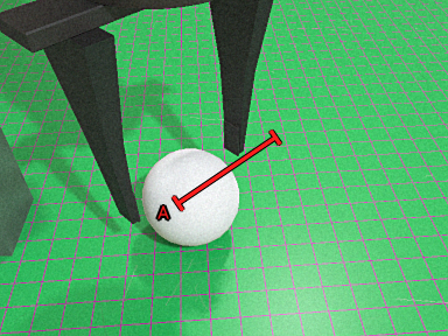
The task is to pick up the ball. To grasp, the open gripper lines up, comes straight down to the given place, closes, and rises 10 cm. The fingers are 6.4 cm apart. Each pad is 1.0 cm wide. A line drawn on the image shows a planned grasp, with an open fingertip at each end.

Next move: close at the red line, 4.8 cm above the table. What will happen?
The fingers miss it, and close on air.
